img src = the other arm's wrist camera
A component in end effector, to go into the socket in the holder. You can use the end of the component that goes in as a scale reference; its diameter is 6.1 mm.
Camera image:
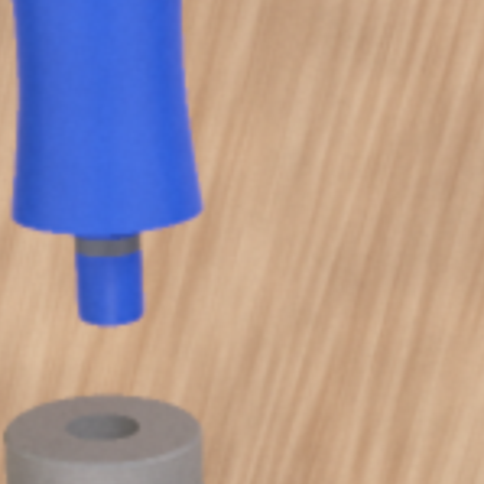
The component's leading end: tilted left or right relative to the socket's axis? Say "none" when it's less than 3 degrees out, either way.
none

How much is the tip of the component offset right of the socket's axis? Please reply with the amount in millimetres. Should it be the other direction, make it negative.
1.2

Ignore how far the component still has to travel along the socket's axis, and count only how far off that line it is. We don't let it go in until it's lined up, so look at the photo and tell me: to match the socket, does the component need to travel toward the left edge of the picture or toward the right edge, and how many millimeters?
Toward the left edge, 1.2 mm

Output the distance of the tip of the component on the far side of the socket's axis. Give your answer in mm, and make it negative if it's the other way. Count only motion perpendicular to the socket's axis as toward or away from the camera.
0.6

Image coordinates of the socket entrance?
(102, 426)

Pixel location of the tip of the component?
(111, 316)

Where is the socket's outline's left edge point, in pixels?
(65, 427)

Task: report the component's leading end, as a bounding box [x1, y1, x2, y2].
[78, 305, 144, 326]

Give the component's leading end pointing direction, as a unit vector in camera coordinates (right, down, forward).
[0.06, 0.97, 0.25]

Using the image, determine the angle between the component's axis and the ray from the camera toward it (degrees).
72

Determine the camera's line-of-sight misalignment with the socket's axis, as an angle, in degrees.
69

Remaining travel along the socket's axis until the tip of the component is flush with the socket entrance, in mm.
10.5 mm

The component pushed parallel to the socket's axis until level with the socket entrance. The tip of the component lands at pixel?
(114, 424)
